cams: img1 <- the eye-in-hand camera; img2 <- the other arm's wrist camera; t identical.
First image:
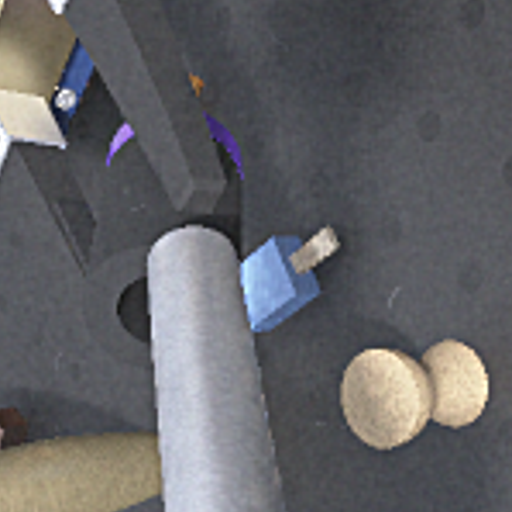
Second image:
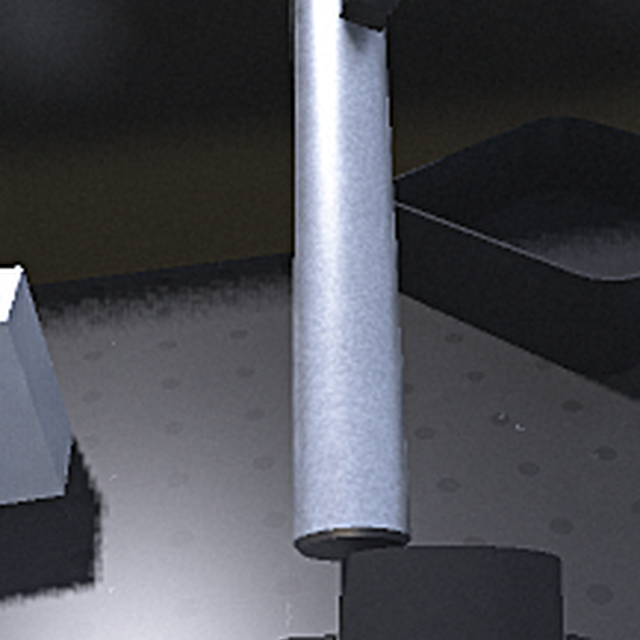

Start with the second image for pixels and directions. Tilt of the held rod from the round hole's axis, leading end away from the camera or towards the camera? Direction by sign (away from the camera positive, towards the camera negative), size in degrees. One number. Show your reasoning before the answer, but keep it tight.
Leading end at [352, 549]
50 mm back along its center line: [344, 212]
If it were straight, that would be at [365, 194]
The difference has a component of 16.9 px away from the camera
At about 3.59 px/mm, that's 16.9 / 3.59 = 4.7 mm
Its back end leans asin(4.7 / 50) = 5° that way, so its leading end points towards the camera
Answer: -5

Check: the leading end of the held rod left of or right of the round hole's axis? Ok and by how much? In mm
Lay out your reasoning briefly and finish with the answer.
Leading end at [352, 549], round hole at [451, 561]
Gap along the axis ≈ 1.4 mm
Pushed straight in, it lands at [352, 561]
Its miss has a component of 99.0 px left
Scale that way ≈ 8.16 px/mm
Offset = 99.0 / 8.16 = 12.1 mm
Answer: left, 12.1 mm

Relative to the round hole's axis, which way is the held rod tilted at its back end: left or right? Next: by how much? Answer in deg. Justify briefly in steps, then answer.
Leading end at [352, 549]
50 mm back along its center line: [344, 212]
If it were straight, that would be at [365, 194]
The difference has a component of 22.4 px left
At about 6.96 px/mm, that's 22.4 / 6.96 = 3.2 mm
Its back end leans asin(3.2 / 50) = 4° that way, so its leading end points right
Answer: left, 4°
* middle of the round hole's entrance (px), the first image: [162, 311]
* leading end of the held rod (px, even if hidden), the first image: [192, 263]
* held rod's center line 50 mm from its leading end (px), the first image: [222, 494]
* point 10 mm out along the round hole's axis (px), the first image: [158, 350]
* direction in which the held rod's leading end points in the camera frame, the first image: [-0.12, -0.67, 0.73]
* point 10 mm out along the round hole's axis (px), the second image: [451, 481]
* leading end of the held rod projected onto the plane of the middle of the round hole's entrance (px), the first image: [192, 258]

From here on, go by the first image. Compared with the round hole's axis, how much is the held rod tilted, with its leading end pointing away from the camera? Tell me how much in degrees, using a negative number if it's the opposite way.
+2
